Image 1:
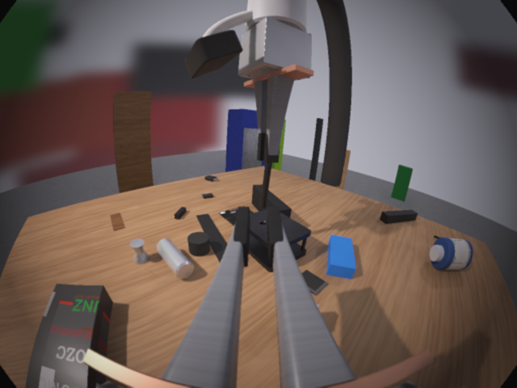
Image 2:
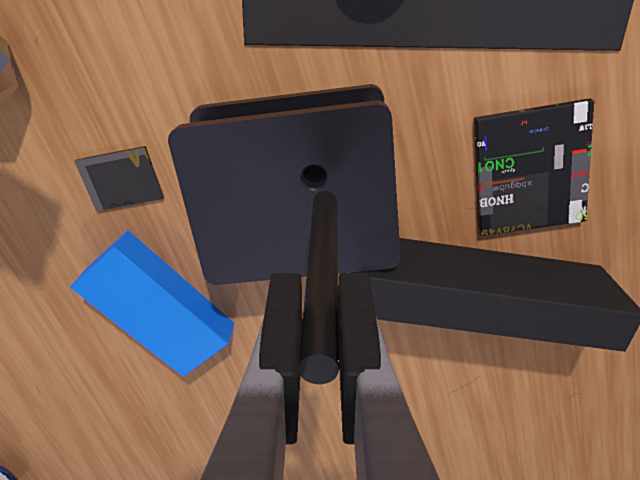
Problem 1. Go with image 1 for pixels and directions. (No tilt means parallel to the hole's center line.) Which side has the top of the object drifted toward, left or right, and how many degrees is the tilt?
Right, 2°

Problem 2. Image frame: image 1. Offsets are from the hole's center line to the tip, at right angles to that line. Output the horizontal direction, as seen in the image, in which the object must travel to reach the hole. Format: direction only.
right

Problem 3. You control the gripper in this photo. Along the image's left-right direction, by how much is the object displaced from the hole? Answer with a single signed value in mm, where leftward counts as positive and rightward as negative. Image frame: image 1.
+1.8 mm

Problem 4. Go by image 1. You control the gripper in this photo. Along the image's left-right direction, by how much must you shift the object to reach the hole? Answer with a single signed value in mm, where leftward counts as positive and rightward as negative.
-1.8 mm

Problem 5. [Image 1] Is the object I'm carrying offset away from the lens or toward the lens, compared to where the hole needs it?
It's offset away from the lens.
